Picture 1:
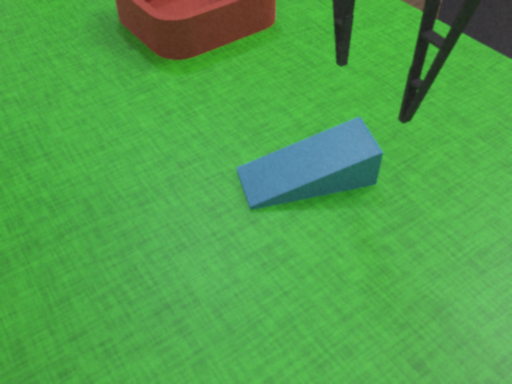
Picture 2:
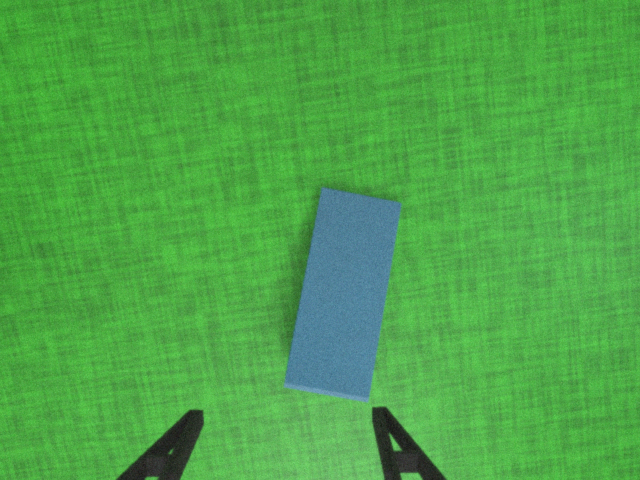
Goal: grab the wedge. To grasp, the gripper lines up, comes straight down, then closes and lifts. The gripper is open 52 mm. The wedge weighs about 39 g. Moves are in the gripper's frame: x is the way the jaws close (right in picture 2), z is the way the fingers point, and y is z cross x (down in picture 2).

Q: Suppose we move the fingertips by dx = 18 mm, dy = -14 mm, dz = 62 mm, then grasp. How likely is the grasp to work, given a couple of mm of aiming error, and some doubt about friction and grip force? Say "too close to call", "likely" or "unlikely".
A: likely
